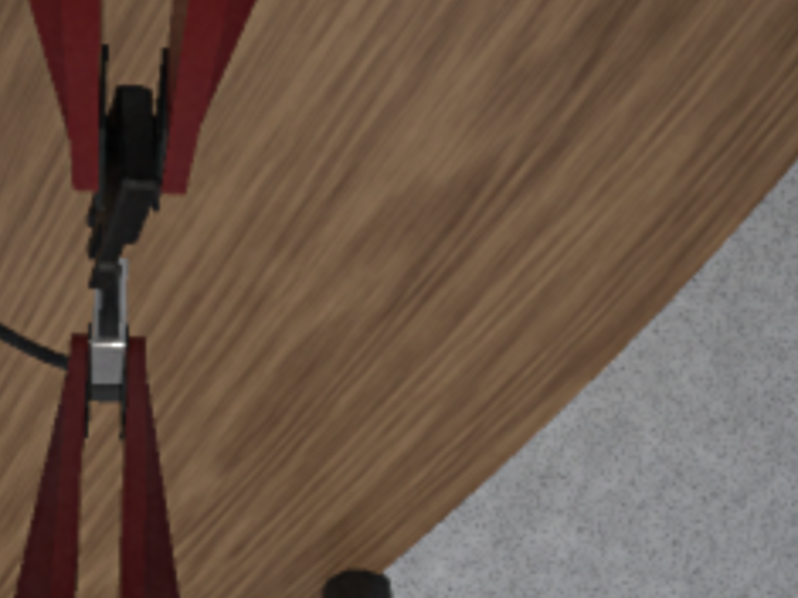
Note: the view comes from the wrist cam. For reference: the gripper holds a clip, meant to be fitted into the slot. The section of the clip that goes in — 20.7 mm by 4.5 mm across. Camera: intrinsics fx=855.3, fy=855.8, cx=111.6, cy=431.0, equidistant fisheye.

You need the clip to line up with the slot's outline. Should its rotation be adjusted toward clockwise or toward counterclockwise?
It should be adjusted toward clockwise.
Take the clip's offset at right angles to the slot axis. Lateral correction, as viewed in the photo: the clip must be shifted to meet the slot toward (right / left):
Right
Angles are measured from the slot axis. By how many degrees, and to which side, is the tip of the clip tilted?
9° to the left
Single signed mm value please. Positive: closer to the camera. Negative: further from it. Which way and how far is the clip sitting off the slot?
-1.9
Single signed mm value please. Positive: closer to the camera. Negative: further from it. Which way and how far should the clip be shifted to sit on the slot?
1.9
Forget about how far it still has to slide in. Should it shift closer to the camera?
Yes
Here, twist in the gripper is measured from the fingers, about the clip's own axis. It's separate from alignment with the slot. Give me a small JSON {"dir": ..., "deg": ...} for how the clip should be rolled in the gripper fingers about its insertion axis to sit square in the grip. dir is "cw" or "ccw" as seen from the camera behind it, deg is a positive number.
{"dir": "cw", "deg": 4}
